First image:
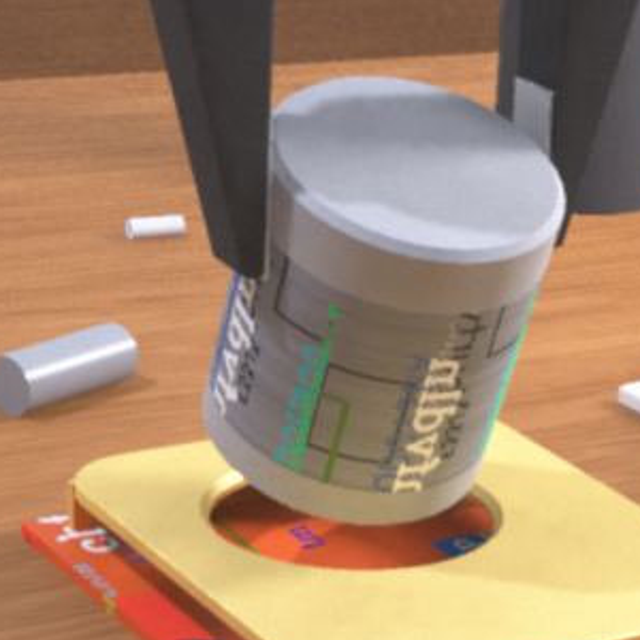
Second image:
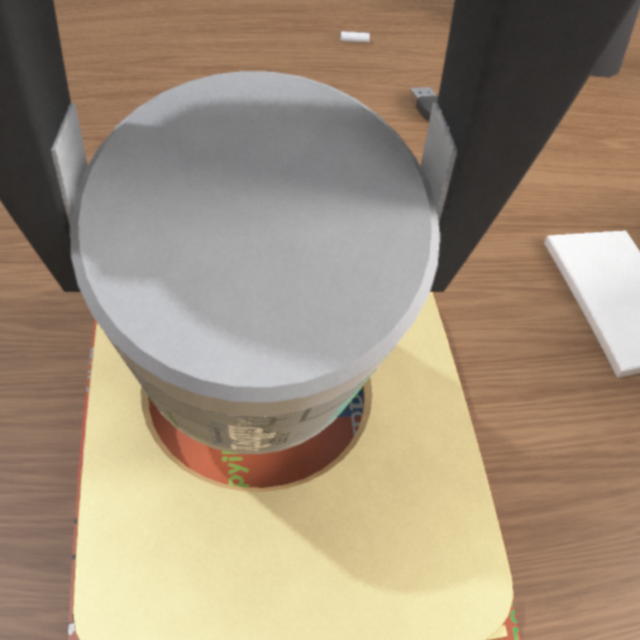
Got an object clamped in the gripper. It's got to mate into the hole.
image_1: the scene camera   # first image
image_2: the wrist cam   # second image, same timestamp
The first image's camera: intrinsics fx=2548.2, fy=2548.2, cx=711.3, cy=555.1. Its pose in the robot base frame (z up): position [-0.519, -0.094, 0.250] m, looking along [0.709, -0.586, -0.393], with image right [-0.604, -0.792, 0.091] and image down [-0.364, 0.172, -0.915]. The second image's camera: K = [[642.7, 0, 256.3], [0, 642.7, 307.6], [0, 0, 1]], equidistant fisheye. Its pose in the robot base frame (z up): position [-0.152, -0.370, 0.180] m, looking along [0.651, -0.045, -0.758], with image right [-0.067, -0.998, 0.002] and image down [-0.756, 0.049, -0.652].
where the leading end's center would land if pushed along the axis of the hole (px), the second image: (250, 375)
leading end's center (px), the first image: (342, 434)
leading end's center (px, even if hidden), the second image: (250, 340)
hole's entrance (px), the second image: (256, 385)
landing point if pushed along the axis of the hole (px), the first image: (339, 504)

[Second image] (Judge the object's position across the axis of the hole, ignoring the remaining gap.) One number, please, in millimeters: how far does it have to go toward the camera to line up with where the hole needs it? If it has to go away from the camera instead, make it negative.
+3.7 mm

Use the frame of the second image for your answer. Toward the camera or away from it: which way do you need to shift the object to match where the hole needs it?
Toward

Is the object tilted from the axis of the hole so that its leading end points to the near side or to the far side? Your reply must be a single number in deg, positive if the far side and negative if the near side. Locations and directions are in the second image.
21
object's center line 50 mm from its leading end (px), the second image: (253, 272)
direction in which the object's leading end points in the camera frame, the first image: [-0.30, 0.72, 0.63]
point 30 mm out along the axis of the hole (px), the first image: (357, 387)
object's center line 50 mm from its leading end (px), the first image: (390, 262)
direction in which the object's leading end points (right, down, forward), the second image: [-0.02, 0.33, 0.94]
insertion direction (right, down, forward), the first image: [-0.09, 0.92, 0.39]
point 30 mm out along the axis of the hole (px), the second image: (256, 322)

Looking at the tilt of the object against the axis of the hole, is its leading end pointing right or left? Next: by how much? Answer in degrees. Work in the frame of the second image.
left, 1°
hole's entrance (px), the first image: (353, 509)
